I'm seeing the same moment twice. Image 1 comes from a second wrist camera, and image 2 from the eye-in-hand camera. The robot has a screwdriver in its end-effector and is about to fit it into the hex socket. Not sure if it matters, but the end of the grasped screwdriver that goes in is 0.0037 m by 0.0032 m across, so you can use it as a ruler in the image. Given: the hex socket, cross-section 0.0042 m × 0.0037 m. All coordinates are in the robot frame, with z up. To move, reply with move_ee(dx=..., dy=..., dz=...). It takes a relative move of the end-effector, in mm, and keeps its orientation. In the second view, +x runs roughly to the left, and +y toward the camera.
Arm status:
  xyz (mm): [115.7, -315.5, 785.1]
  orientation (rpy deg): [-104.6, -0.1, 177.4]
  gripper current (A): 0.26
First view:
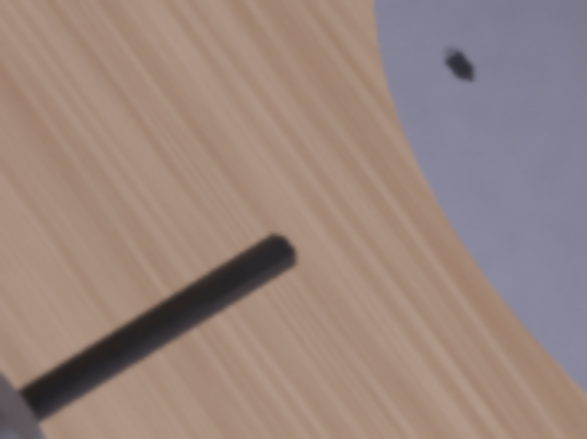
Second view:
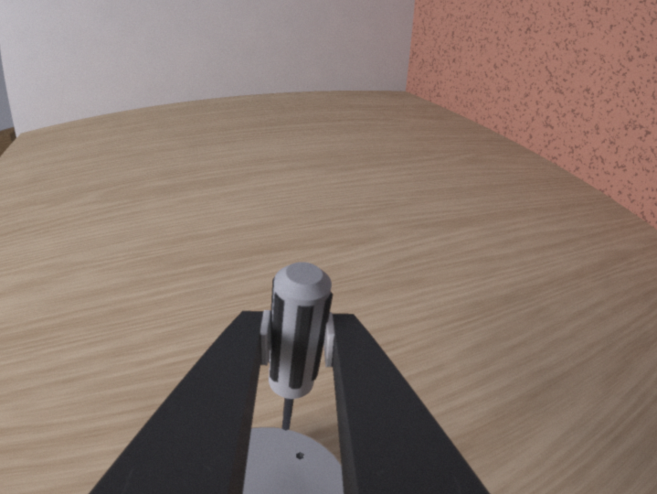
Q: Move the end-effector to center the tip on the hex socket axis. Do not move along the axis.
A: move_ee(dx=-6.5, dy=2.2, dz=0.0)

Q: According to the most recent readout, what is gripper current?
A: 0.26 A

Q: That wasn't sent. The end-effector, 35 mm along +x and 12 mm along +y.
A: move_ee(dx=35.0, dy=12.0, dz=0.0)
